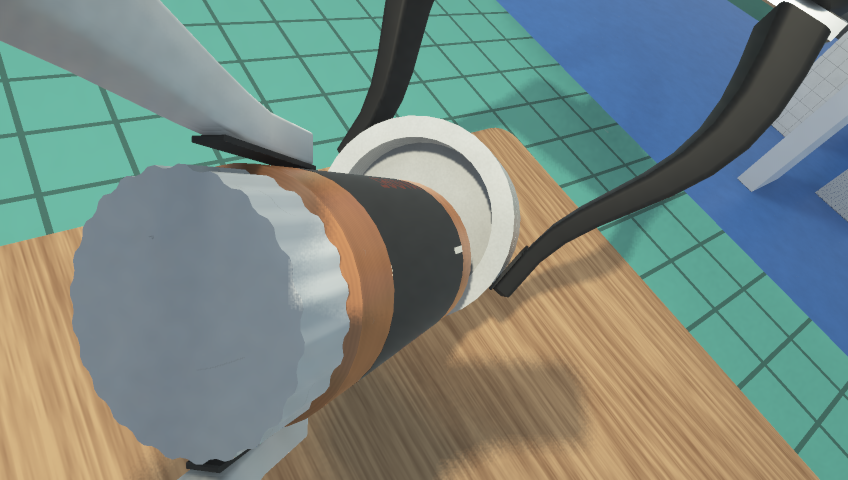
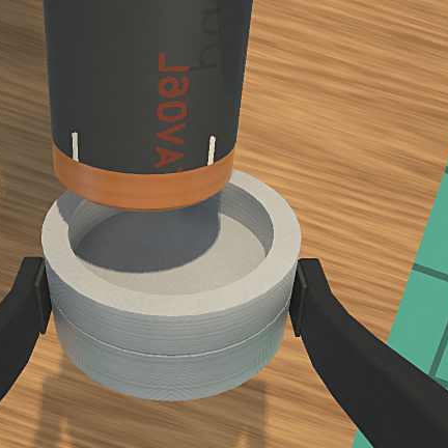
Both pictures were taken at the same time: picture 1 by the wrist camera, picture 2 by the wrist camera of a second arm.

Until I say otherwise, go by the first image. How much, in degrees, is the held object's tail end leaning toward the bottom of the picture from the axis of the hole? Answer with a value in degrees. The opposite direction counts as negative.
2.1

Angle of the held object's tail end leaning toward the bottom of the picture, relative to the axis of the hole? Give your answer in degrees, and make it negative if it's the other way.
2.1

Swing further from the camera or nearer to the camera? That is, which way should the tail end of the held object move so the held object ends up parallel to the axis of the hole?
Nearer

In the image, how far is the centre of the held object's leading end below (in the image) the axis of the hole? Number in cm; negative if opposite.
1.13

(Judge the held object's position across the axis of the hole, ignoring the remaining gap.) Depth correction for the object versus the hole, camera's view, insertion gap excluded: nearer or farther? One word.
nearer

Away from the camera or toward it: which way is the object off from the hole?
away
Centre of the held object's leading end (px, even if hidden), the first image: (399, 255)
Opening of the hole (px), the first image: (410, 218)
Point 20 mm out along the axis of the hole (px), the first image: (390, 218)
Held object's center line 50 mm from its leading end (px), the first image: (306, 280)
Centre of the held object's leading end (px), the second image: (143, 171)
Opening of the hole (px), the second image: (170, 225)
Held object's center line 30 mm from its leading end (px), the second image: (146, 54)
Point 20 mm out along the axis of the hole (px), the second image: (171, 158)
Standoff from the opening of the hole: 1.11 cm
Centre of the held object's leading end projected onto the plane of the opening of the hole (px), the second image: (143, 206)
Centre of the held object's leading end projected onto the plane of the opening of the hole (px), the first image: (409, 253)

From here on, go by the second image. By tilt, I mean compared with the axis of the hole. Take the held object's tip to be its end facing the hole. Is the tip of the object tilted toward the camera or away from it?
toward
